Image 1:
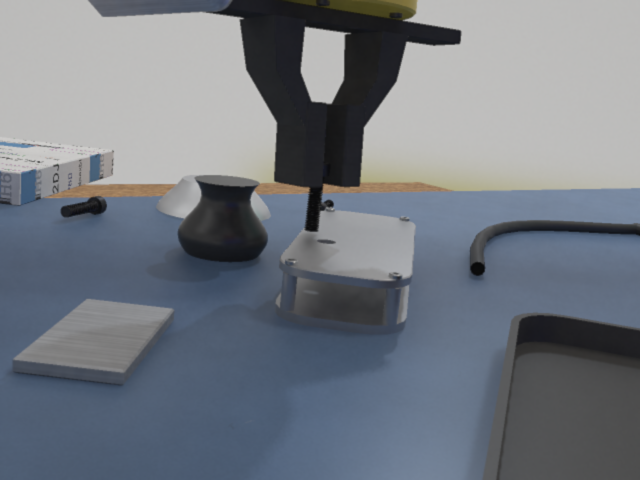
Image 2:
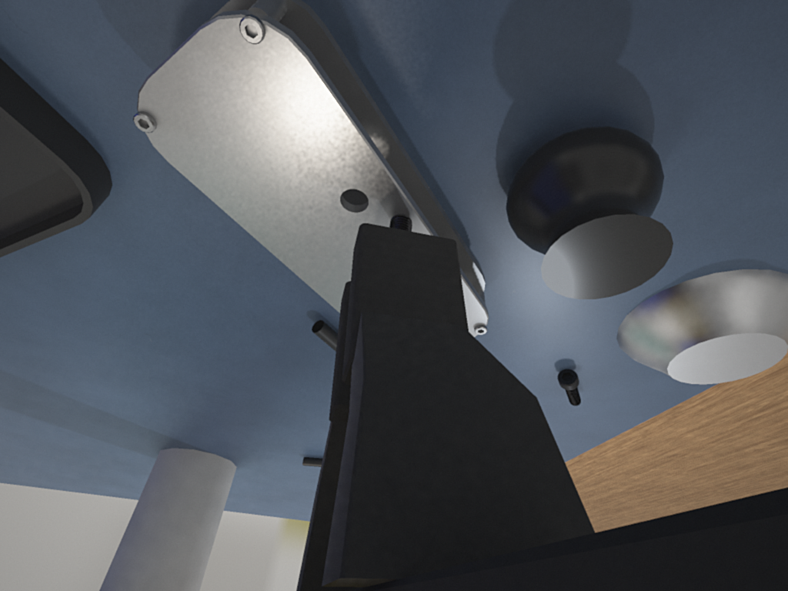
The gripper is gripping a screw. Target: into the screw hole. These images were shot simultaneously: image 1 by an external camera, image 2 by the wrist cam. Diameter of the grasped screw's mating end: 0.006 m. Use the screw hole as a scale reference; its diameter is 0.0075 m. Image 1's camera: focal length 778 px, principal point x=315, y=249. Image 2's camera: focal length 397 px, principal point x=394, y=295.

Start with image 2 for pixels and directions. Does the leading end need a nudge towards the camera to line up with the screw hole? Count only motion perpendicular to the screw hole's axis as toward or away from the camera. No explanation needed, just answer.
Yes
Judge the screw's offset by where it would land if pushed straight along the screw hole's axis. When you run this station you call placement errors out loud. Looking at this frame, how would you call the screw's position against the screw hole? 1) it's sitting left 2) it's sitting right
2
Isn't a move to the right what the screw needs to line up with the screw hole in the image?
No
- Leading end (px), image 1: x=311, y=230
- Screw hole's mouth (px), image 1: x=326, y=241
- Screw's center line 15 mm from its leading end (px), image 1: x=315, y=193
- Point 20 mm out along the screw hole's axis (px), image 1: x=331, y=190
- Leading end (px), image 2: x=401, y=222
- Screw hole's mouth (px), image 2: x=354, y=201
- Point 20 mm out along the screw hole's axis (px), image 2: x=342, y=255
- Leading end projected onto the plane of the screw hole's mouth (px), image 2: x=401, y=219
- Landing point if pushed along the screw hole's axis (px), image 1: x=310, y=233
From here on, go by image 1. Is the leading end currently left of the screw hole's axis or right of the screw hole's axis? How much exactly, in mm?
Left, 6.4 mm
